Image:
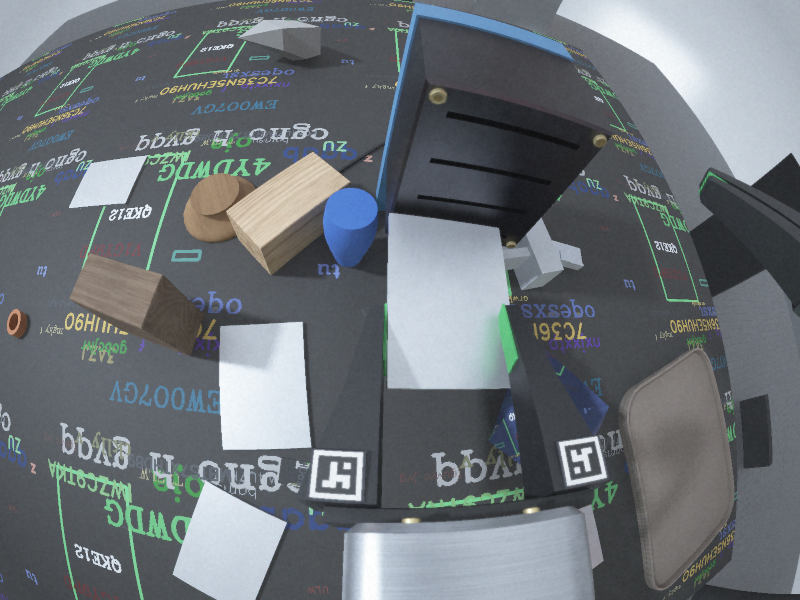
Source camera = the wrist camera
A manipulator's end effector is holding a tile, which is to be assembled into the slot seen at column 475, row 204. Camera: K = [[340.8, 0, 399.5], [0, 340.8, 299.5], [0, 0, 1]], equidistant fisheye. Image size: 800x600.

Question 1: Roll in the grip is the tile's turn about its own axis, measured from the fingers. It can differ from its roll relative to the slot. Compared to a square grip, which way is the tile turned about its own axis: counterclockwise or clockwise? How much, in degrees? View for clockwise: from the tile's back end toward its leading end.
clockwise, 12°
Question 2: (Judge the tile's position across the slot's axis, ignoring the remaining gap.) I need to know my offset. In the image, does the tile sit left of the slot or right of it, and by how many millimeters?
Left of it, 15.5 mm
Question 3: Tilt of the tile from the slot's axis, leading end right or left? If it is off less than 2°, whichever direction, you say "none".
none
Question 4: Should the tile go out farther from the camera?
No
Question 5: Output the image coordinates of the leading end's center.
(446, 221)
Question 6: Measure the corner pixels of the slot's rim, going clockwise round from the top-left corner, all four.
(418, 194), (527, 211), (525, 214), (416, 198)
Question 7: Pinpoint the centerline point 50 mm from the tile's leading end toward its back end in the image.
(452, 315)
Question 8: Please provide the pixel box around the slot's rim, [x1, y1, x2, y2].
[416, 194, 527, 214]
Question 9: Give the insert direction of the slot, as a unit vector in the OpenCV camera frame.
[0.00, -0.93, 0.36]
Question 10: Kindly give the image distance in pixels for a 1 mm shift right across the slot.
2.0
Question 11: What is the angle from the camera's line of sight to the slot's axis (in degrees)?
54°
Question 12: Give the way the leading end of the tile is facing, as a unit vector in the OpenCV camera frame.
[0.00, -0.93, 0.36]
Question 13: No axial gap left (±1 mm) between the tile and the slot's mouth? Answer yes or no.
no
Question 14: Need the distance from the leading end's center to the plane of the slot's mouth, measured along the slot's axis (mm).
4.7 mm
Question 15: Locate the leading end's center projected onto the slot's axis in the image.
(476, 211)
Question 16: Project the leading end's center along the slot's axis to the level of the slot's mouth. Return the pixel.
(445, 213)
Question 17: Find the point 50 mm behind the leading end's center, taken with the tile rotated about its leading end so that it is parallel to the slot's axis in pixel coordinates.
(452, 315)
